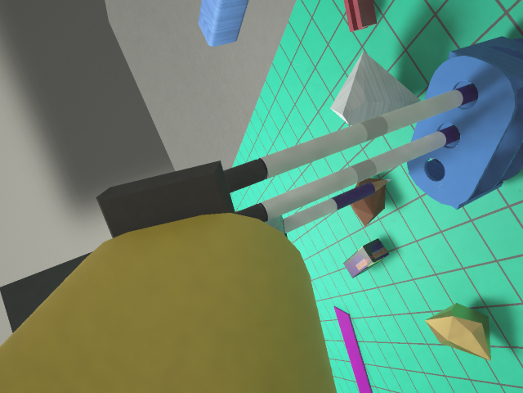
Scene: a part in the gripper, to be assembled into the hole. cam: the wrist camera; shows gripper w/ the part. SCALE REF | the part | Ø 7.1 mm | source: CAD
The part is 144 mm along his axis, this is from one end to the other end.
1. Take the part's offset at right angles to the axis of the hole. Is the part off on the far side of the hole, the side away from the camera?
Yes
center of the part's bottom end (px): [391, 179]
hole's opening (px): [434, 169]
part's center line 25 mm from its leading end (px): [356, 194]
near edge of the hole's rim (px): [442, 166]
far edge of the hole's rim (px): [425, 173]
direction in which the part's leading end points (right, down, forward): [0.87, -0.34, 0.35]
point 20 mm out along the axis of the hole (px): [403, 183]
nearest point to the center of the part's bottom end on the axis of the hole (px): [432, 170]
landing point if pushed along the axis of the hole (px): [392, 178]
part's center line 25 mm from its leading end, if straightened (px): [356, 194]
